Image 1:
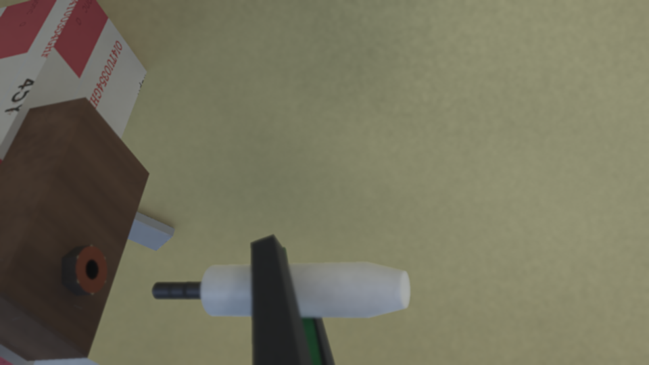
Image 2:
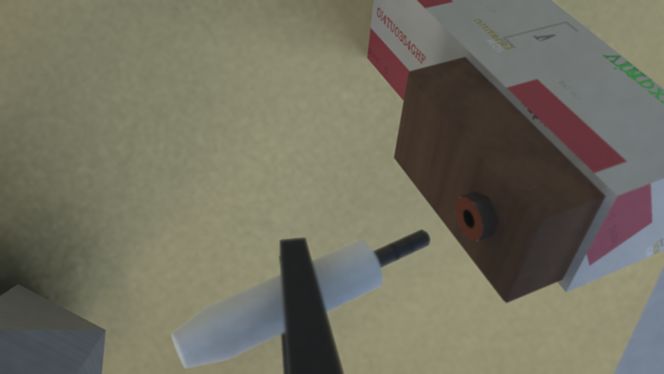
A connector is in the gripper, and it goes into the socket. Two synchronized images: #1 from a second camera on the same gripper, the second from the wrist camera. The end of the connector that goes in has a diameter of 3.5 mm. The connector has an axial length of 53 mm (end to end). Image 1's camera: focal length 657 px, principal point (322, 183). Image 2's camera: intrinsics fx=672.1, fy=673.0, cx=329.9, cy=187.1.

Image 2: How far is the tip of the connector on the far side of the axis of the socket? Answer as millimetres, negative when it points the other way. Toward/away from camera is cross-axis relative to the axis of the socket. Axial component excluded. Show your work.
Image 2: tip at (426, 236), socket at (468, 218)
Image 1: tip at (155, 290), socket at (91, 269)
Let g be the gap along the axis, d the offset away from image 2's camera, and s the offset downward in image 2
s ≈ 0.6 mm
In image 2 it looks 9.1 mm out along the axis: 0.87 g + 0.5 d = 9.1
In image 1 it looks 5.6 mm across the axis (down is positive): -0.92 d + 0.38 s = 5.6
Solving: g = 13.8 mm, d = -5.8 mm
Answer: -5.8
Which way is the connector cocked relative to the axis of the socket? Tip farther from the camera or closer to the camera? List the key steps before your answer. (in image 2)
If it were straight, the connector would be seen about 64° from end-on
It's seen about 62° from end-on
Its tail end leans 64 - 62 = 2° closer to the camera, so its tip points farther from the camera
Answer: farther
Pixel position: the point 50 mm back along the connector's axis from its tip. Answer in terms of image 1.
(390, 289)
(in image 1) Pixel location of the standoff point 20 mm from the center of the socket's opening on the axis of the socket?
(174, 261)
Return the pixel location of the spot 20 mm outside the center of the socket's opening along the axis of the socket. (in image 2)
(388, 247)
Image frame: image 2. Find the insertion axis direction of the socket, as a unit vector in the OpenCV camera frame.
[0.90, -0.28, 0.34]
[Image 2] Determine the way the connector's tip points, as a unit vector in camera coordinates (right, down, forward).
[0.86, -0.34, 0.38]
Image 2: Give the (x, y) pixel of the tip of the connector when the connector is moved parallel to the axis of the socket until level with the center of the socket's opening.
(483, 216)
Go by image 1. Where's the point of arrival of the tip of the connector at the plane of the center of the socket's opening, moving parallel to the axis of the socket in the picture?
(99, 295)
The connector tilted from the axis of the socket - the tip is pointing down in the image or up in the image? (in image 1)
up
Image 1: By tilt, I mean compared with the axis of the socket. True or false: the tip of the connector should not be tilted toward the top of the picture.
True
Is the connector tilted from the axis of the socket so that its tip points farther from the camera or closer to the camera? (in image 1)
farther
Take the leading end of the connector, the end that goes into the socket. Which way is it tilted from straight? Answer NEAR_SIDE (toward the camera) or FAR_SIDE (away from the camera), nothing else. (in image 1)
FAR_SIDE
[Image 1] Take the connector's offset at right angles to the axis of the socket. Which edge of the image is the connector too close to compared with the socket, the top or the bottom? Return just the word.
bottom
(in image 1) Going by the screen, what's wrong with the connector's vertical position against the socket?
It's low
